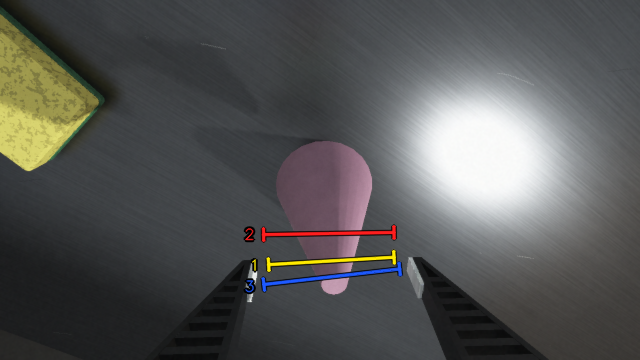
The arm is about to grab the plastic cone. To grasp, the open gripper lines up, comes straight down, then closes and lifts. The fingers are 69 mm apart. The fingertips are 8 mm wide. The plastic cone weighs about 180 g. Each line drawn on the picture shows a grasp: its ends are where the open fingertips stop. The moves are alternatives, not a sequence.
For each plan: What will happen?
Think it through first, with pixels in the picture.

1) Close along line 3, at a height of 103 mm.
Open fingertips: (263, 284) and (399, 268)
Way in: clear.
The fingers overlap it by 6 mm from their tips.
Width at the pads: 15 mm
Once gripped, the pads press on it about 15° from head-on.
Weight: about 180 g
Center of mass: (326, 207), 1 mm horizontally from the middle of where it's gripped
The pads can hold that.
Answer: It's held firmly, and lifts cleanly.

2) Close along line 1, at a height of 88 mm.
Open fingertips: (268, 264) and (394, 257)
Way in: clear.
The fingers overlap it by 22 mm from their tips.
Width at the pads: 24 mm
Once gripped, the pads press on it about 15° from head-on.
Weight: about 180 g
Center of mass: (326, 207), 3 mm horizontally from the middle of where it's gripped
The pads can hold that.
Answer: It's held firmly, and lifts cleanly.
